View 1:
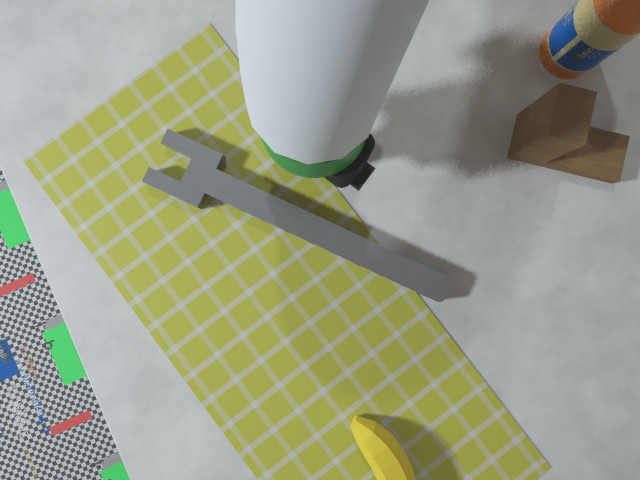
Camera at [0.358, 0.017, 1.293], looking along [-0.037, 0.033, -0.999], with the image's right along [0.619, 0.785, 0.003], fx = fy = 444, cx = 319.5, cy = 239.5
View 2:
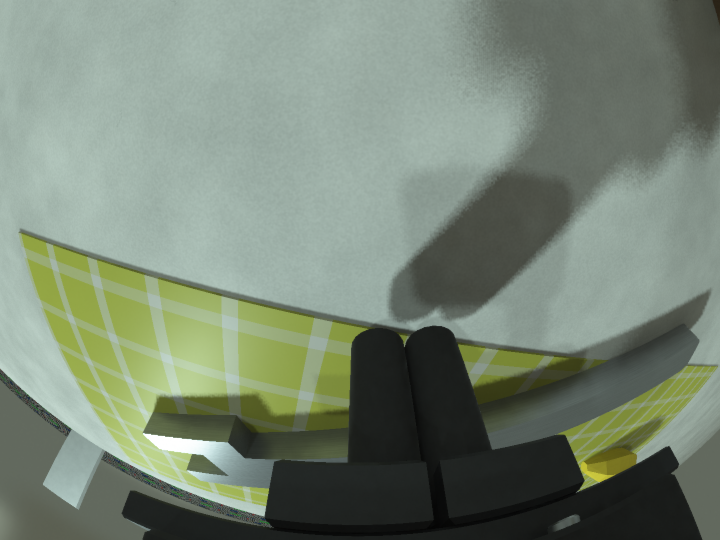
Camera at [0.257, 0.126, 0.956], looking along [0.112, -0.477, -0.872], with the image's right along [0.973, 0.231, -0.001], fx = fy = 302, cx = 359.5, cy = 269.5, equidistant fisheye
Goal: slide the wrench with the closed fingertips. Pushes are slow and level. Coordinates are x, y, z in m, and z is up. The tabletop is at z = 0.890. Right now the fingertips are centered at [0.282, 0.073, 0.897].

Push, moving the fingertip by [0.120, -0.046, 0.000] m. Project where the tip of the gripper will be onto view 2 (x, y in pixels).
[580, 427]

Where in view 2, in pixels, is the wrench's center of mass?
[423, 444]

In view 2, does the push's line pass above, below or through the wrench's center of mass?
Above it

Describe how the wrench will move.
It slides, and turns clockwise by about 20° (seen from above).
